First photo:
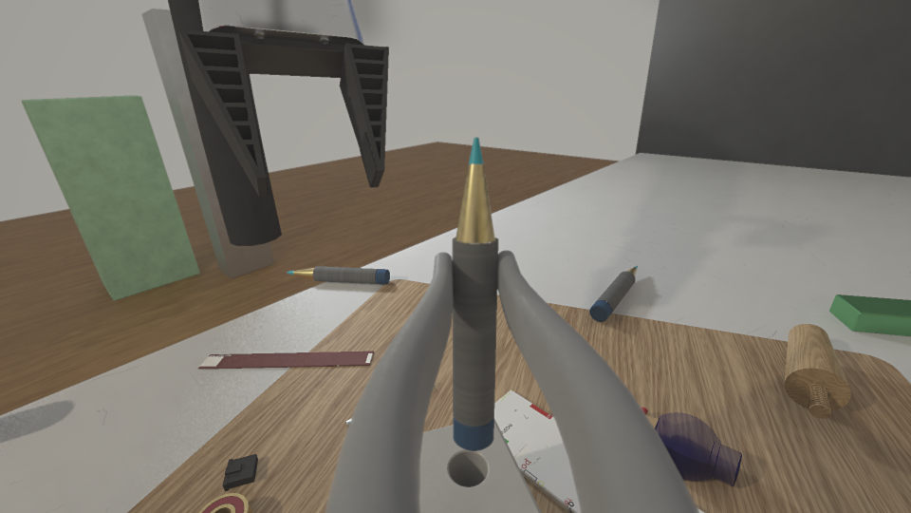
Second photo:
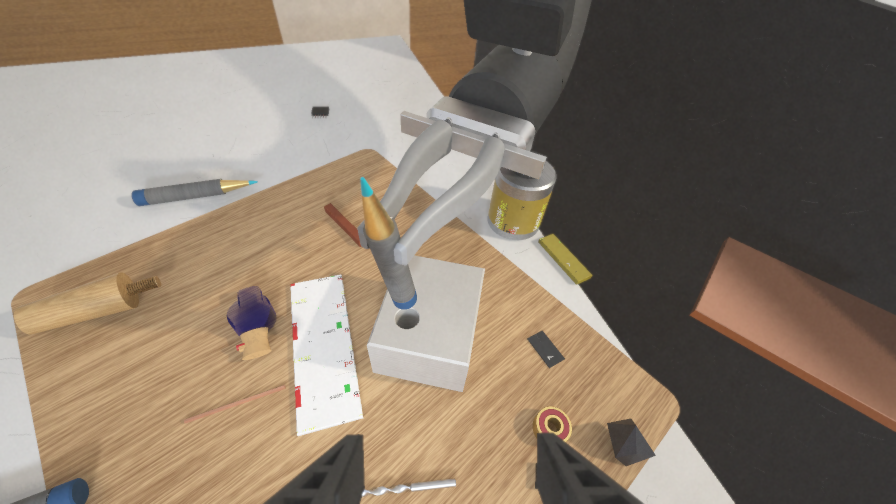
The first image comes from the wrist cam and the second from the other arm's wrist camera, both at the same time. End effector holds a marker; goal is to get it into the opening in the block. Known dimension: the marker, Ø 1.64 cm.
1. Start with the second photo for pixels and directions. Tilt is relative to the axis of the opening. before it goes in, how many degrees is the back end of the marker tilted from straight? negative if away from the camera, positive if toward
+8°

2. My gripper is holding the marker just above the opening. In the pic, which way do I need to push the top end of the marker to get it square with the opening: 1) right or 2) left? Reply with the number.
1

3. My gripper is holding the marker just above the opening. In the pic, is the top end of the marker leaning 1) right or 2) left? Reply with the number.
2

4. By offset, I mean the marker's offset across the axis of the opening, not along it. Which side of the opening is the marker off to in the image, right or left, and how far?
Left, 0.7 mm

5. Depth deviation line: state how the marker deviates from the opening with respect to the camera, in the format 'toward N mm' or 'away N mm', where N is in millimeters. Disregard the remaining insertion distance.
away 3.0 mm

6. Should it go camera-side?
Yes.
